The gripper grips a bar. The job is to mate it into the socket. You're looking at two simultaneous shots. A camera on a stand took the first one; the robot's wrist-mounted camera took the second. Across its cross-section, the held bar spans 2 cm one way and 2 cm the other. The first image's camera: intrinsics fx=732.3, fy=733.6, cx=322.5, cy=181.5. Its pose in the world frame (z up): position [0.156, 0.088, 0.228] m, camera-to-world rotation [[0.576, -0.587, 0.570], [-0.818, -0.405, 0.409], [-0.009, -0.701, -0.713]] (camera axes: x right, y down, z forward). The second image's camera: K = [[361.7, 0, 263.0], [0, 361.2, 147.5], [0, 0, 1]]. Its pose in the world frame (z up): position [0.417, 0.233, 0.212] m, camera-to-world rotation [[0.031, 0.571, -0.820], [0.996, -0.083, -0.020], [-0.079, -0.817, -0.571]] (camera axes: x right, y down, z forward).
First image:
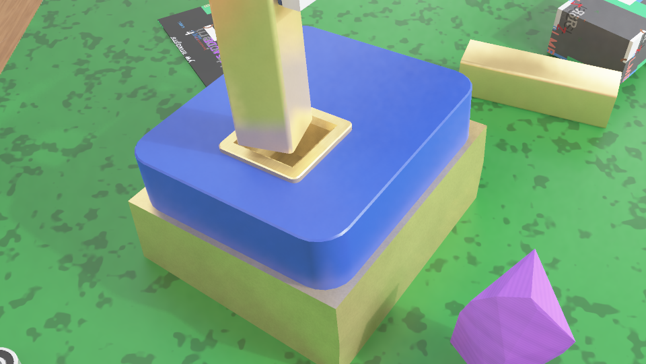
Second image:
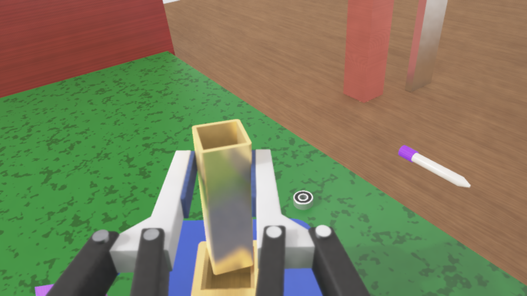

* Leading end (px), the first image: [275, 130]
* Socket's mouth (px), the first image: [285, 133]
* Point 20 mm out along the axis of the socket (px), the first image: [278, 85]
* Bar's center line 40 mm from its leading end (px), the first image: [259, 25]
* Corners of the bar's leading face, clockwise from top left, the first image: [259, 108], [313, 117], [292, 154], [236, 144]
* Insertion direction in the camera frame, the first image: [0.08, 0.73, 0.68]
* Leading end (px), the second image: [229, 254]
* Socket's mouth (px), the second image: [228, 266]
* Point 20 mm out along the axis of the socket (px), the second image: [226, 239]
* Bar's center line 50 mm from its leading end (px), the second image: [223, 177]
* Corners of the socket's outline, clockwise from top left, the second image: [209, 249], [250, 248], [250, 285], [204, 286]
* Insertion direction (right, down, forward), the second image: [0.00, 0.82, 0.57]
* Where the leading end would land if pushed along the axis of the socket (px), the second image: [230, 259]
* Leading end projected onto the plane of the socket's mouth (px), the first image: [277, 140]
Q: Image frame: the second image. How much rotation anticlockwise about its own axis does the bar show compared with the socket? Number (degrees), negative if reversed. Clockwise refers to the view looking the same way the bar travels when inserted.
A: 16
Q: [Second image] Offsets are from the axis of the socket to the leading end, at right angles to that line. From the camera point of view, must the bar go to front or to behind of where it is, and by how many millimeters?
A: To front, 4.2 mm
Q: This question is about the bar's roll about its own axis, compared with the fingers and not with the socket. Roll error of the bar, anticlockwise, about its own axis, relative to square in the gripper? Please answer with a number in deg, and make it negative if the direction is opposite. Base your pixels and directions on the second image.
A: 16
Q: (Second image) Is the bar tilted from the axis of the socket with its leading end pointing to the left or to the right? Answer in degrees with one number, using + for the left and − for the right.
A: 0
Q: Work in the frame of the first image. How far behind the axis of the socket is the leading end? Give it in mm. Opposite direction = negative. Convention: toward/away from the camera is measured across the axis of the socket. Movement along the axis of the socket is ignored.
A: -2.8
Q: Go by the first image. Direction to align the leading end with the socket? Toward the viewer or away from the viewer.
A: Away
